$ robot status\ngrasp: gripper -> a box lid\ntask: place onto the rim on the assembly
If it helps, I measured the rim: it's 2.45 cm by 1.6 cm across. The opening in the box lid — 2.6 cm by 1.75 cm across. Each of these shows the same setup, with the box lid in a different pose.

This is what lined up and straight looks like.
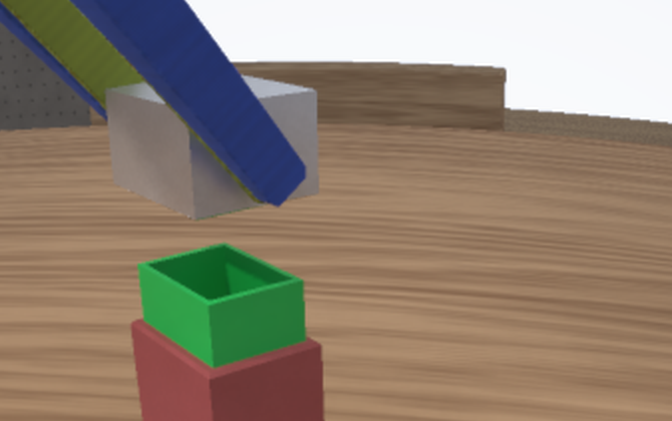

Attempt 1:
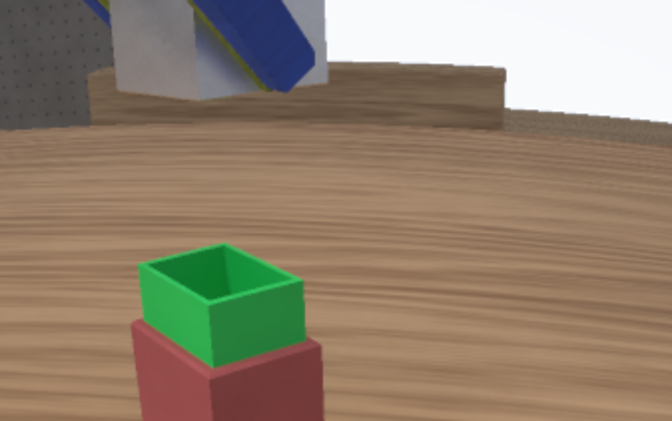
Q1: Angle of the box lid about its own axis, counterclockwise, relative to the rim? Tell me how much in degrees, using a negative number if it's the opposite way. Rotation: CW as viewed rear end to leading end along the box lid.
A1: 0

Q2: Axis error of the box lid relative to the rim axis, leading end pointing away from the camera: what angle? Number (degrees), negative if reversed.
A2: -3

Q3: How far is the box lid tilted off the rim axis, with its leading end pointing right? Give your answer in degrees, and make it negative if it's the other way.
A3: 1

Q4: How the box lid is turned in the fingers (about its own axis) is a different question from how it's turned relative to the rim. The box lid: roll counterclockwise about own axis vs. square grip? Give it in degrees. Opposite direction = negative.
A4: 0

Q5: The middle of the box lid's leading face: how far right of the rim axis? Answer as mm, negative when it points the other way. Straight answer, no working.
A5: 1.8
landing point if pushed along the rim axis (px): (228, 268)

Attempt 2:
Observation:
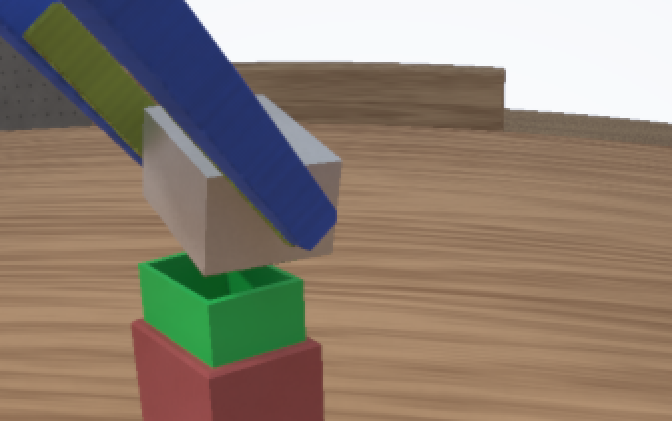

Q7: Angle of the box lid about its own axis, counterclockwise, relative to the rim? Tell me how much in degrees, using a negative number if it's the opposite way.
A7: -7

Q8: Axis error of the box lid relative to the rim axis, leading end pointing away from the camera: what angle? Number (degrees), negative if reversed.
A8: 10

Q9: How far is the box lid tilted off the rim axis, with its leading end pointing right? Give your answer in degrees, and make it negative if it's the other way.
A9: -5

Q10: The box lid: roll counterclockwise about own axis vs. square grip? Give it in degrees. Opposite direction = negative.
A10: -7

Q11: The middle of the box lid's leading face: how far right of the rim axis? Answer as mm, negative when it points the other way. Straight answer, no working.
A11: 2.9
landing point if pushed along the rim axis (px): (235, 266)

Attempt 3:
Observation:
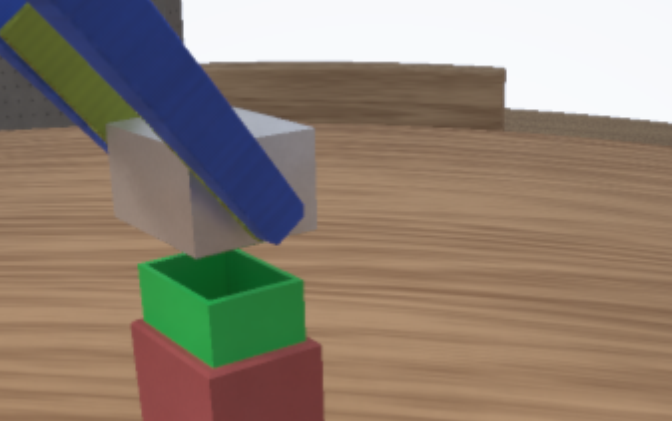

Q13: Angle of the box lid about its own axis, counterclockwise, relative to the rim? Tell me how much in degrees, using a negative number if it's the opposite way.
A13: 0

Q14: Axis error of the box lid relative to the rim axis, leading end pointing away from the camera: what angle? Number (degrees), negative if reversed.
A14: 0

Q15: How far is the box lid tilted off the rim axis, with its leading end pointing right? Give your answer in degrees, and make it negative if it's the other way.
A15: 0

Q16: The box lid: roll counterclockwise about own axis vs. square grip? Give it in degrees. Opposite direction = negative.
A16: 0

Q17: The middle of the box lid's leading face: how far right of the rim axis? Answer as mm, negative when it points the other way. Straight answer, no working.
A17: -0.4
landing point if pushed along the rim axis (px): (214, 271)

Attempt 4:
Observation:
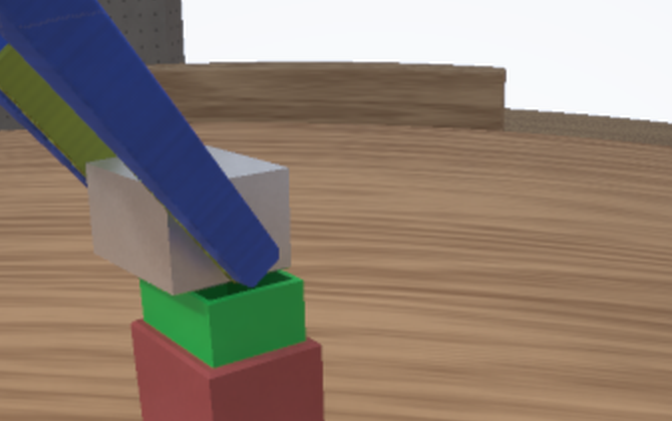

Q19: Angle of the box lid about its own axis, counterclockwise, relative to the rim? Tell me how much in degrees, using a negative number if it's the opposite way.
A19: 1

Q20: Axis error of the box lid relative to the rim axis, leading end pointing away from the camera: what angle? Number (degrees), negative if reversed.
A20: -1

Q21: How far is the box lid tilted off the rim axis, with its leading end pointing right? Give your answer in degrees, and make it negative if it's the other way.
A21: -1

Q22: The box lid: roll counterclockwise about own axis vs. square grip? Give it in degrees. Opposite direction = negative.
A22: 0

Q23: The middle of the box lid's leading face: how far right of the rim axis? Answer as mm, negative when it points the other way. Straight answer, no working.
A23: -4.3
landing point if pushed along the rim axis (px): (188, 268)

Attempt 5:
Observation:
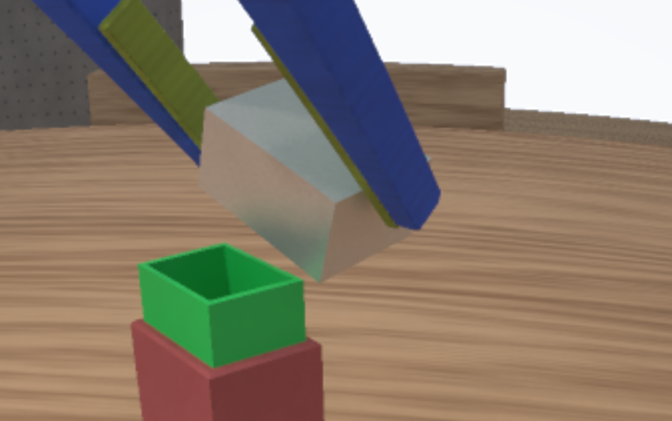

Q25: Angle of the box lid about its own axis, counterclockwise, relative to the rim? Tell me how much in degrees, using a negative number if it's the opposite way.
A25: 11

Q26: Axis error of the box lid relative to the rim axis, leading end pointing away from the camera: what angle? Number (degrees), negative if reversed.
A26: 23

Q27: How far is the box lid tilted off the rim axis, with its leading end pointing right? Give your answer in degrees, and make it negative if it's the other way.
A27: -8

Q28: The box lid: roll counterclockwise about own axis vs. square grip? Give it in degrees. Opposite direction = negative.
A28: -2

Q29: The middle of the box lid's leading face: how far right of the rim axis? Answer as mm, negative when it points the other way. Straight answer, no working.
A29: 13.9
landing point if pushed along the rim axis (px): (305, 253)
